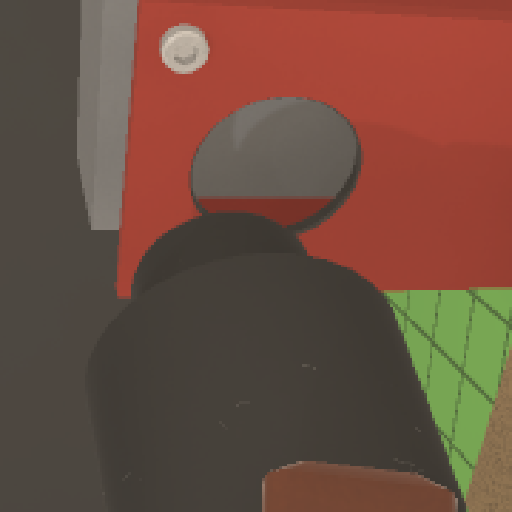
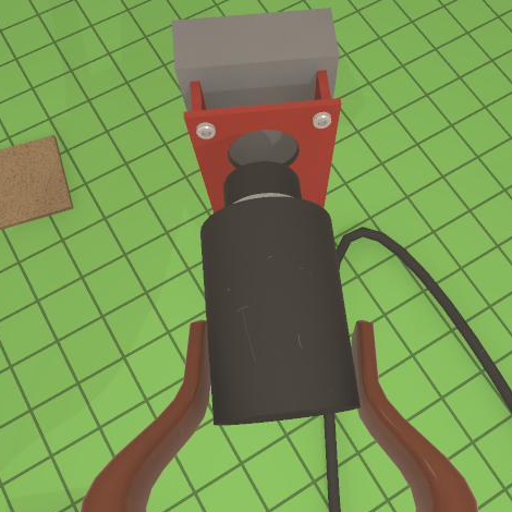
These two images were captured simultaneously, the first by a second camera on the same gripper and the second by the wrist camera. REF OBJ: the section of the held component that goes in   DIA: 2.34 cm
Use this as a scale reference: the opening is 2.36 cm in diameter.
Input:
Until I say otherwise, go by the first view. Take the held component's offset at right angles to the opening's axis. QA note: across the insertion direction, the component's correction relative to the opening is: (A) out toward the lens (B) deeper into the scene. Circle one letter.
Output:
B
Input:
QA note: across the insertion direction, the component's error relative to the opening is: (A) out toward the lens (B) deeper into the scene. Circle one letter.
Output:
A
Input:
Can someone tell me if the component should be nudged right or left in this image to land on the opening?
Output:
It should be nudged right.
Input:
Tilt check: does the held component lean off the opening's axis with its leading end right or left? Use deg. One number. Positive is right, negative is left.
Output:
0
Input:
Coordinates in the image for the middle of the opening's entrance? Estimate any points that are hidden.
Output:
(276, 173)
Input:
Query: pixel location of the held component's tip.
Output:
(220, 279)
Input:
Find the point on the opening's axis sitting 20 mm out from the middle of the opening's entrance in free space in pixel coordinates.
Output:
(310, 275)
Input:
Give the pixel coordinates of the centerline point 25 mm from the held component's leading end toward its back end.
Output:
(261, 430)
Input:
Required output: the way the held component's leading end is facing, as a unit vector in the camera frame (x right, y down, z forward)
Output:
[-0.24, -0.82, 0.51]
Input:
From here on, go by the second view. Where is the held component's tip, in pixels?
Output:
(261, 183)
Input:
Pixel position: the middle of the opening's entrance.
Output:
(263, 153)
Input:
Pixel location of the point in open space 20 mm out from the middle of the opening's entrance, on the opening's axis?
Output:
(270, 206)
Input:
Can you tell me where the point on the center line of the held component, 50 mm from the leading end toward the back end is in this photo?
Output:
(279, 342)
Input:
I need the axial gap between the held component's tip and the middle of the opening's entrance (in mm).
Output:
18.2 mm
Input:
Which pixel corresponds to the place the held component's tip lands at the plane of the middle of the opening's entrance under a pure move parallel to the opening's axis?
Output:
(255, 132)
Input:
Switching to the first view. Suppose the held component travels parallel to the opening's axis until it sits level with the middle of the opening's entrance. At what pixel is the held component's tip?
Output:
(194, 185)
